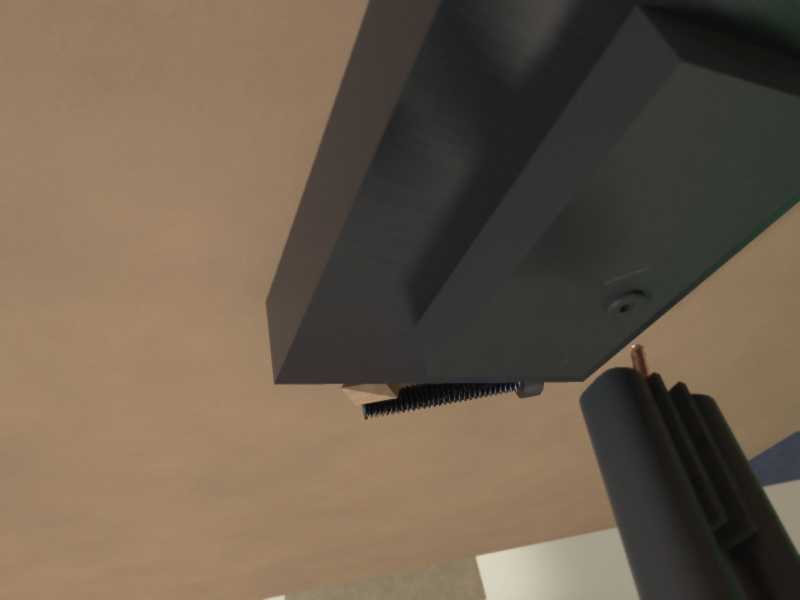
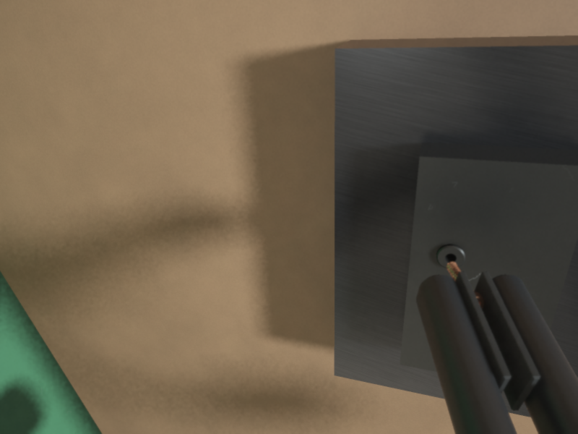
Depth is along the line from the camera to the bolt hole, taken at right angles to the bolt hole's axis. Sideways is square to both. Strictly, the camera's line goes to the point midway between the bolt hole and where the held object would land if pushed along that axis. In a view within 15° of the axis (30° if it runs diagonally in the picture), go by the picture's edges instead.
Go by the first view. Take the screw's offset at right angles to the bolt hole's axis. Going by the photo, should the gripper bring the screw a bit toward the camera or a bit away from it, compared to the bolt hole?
A bit toward the camera, 2 mm.

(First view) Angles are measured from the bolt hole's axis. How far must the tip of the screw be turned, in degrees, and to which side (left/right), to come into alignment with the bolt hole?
12 degrees, left

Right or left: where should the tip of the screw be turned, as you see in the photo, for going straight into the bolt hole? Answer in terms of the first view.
left

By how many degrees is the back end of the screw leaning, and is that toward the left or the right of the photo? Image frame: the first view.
12°, toward the left.

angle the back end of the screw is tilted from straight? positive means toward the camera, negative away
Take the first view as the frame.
+13°

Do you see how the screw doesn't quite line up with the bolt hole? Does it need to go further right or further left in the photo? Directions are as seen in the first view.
It needs to go further right.

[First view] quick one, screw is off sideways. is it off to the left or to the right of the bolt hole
to the left
